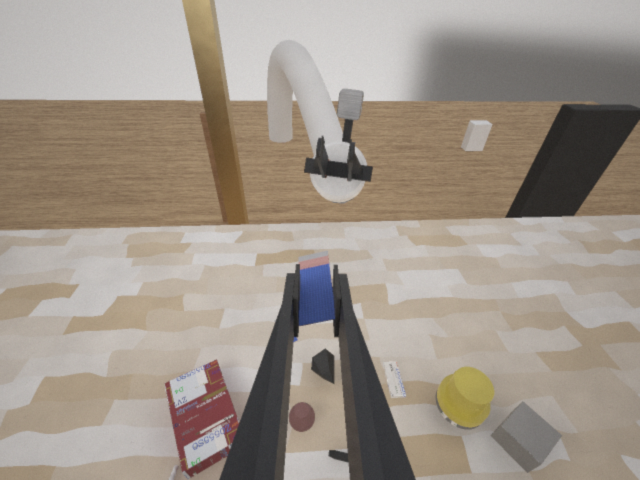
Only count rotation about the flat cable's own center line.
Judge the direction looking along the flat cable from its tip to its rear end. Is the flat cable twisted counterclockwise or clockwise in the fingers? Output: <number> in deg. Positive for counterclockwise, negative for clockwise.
-15
